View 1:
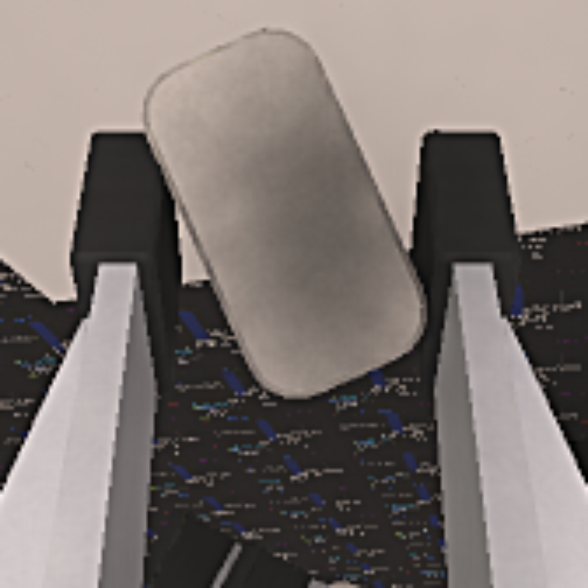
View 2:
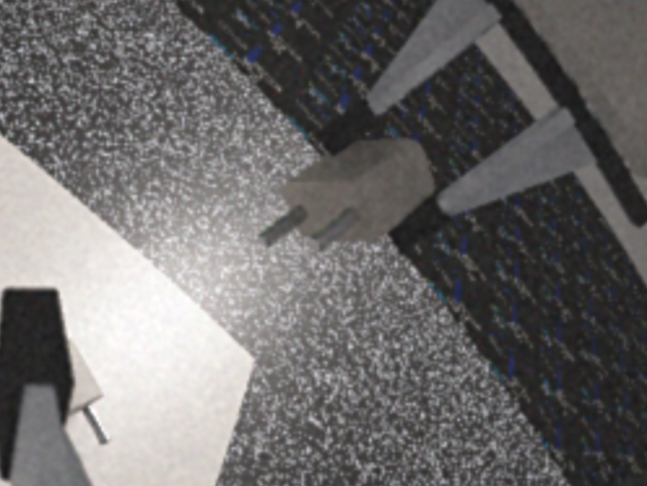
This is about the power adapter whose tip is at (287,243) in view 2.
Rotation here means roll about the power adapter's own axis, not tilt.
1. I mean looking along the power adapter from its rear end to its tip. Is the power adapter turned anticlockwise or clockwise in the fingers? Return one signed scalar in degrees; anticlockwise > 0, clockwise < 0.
24.1
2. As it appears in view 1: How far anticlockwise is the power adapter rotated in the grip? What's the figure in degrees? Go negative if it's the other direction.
24.1
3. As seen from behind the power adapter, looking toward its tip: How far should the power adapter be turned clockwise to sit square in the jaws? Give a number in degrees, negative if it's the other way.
24.1
